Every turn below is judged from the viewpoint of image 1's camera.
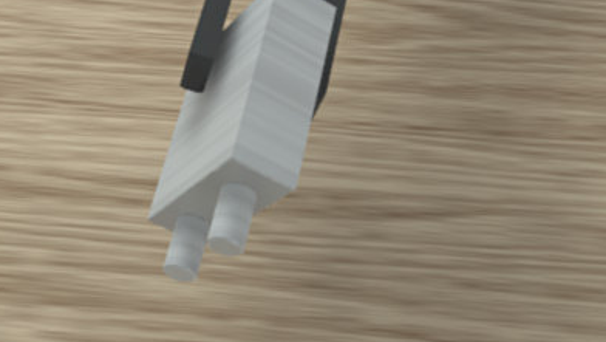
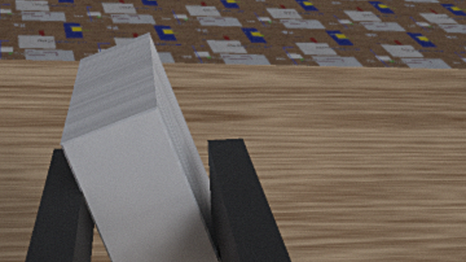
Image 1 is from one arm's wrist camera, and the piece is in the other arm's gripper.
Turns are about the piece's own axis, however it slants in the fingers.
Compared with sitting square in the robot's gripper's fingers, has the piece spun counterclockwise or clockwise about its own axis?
Clockwise
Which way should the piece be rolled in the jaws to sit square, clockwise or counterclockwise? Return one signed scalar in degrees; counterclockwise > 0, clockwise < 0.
18
